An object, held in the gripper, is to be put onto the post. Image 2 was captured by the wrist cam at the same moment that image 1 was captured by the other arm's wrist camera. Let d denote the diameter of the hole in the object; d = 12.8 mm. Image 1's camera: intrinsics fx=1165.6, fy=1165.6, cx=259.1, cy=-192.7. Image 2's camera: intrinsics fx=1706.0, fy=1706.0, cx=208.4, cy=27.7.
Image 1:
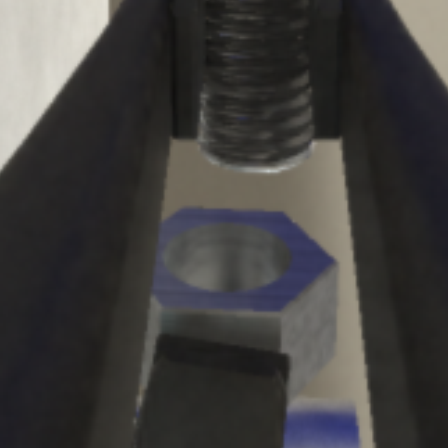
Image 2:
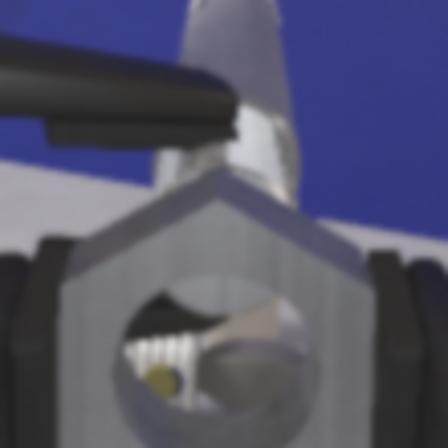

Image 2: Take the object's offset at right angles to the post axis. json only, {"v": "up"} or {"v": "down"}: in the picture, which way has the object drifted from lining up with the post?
{"v": "down"}

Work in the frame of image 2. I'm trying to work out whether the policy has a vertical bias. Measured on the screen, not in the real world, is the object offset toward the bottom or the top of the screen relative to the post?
Bottom

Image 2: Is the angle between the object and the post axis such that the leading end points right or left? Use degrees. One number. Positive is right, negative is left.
-0.6

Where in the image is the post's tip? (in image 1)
(256, 147)

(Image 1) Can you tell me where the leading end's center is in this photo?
(227, 255)

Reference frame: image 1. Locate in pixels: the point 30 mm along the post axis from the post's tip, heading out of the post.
(253, 427)

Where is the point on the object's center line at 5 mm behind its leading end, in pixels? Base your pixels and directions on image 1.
(226, 301)

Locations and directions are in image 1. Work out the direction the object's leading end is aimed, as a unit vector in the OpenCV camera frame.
[0.03, -0.99, -0.15]

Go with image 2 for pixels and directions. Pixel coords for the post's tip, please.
(222, 242)

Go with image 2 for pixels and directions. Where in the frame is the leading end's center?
(216, 323)

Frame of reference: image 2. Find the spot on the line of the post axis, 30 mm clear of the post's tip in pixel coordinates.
(216, 374)

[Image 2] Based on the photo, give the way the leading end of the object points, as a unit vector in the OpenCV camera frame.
[0.01, -0.14, 0.99]

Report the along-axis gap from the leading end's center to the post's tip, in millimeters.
11.3 mm

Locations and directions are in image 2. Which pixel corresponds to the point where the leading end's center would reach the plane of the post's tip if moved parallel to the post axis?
(219, 278)

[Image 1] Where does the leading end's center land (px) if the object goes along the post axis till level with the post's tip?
(227, 147)

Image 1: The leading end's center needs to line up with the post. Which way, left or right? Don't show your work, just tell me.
right

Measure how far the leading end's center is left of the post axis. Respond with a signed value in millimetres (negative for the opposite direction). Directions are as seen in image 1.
2.8

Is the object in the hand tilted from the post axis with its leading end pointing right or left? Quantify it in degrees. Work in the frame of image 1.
right, 1.0 degrees
